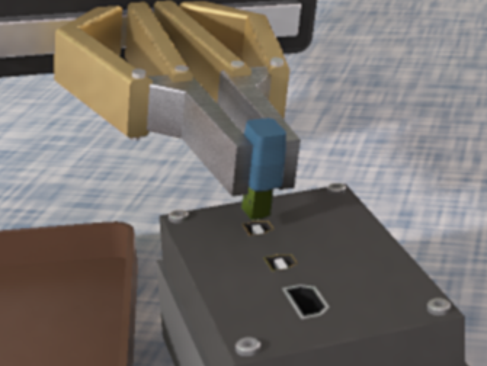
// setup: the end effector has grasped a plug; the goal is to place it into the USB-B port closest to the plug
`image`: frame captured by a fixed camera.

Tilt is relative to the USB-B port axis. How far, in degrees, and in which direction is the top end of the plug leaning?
8.1° to the right
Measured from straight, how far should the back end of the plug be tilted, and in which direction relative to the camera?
5.4°, away from the camera
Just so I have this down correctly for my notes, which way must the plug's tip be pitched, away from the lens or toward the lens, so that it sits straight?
Toward
